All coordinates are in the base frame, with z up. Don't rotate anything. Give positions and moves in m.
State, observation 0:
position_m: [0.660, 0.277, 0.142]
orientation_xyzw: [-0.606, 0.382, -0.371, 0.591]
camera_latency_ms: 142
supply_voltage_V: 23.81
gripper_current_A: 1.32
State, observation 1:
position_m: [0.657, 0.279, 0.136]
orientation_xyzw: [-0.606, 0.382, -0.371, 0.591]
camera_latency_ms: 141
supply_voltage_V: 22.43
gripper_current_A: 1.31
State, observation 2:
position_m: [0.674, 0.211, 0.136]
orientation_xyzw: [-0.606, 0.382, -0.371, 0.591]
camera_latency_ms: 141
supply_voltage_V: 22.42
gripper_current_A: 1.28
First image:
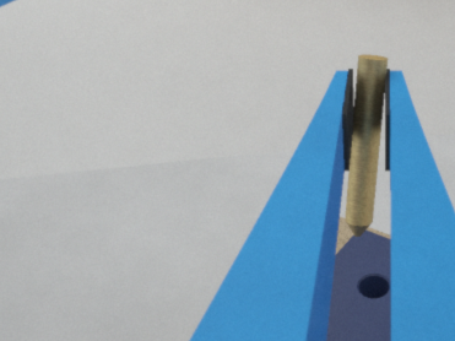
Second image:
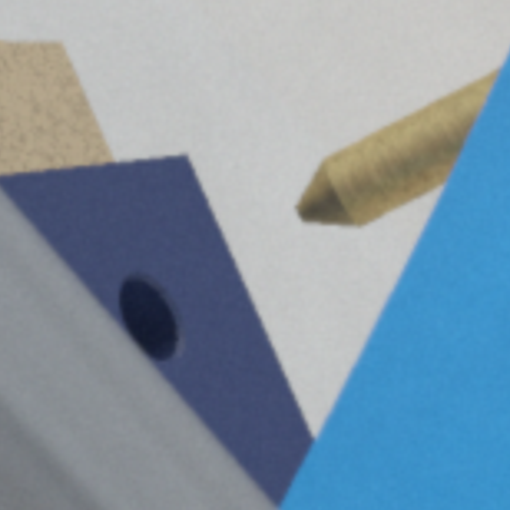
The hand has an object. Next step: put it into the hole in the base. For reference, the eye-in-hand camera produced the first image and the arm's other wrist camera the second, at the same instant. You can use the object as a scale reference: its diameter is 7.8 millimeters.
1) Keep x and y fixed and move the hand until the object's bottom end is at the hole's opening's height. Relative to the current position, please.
[0.000, 0.000, -0.022]
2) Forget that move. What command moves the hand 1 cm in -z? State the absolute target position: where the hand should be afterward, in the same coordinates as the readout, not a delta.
[0.674, 0.211, 0.126]
